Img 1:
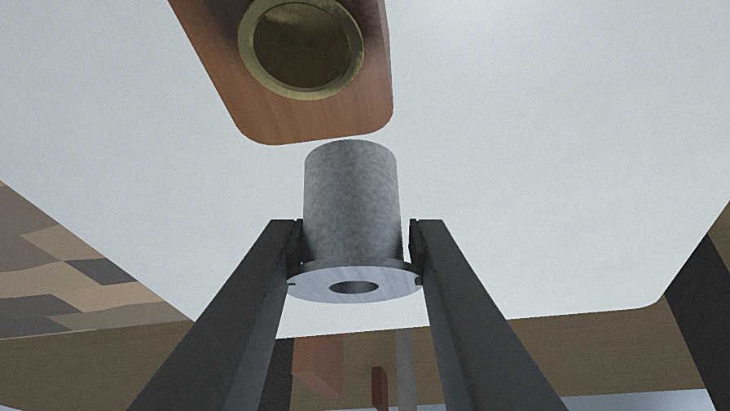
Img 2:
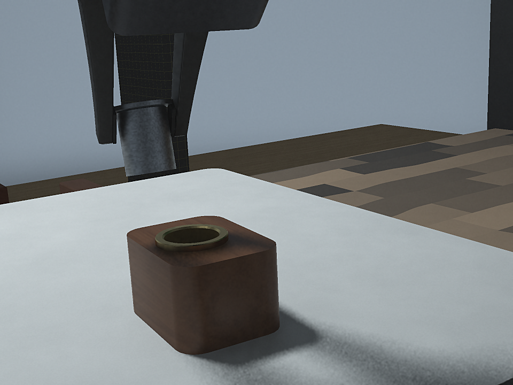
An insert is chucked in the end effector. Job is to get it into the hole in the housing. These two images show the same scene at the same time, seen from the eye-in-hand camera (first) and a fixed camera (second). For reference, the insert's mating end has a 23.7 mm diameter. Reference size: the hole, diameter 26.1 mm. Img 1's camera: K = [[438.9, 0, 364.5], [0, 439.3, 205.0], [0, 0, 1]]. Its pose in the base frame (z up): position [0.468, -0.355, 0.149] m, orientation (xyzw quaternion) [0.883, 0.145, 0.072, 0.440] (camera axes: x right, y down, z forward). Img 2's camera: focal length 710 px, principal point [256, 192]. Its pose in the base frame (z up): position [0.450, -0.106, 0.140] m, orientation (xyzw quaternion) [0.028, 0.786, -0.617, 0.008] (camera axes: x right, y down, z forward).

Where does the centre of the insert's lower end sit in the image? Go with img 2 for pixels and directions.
[151, 172]
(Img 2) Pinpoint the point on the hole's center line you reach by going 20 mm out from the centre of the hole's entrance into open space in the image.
[188, 193]
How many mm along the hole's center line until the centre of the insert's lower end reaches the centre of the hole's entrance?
28.8 mm
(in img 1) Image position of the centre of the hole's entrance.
[301, 51]
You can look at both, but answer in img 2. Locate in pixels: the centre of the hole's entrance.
[191, 234]
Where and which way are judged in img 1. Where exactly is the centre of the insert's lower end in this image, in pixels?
[350, 165]
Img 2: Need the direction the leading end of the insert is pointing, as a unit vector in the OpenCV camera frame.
[0.15, 0.99, 0.06]
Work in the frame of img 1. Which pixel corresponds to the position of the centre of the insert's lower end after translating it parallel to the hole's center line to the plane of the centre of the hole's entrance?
[352, 93]
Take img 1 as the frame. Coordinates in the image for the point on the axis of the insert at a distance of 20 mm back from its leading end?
[352, 237]
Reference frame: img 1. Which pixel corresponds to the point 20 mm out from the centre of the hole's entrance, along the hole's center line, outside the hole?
[293, 99]
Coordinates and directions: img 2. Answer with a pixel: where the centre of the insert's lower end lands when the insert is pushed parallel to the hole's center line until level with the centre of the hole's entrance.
[156, 230]
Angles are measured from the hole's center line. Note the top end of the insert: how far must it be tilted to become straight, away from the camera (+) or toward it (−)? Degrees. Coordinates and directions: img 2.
-11°
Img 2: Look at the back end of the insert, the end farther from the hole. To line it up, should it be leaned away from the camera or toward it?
Toward it
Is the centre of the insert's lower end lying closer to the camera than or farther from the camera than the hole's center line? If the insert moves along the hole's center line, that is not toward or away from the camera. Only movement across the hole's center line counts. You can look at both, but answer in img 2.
farther
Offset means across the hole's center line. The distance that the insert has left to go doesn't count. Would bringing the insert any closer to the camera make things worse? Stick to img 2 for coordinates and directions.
No
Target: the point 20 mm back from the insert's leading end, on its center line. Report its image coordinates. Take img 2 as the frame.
[144, 130]
